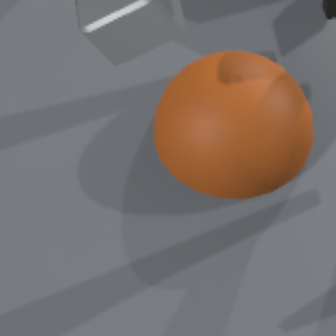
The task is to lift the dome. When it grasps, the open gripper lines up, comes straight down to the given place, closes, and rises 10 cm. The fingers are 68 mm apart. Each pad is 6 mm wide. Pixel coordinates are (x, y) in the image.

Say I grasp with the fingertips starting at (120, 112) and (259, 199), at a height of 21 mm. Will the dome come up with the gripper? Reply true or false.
false
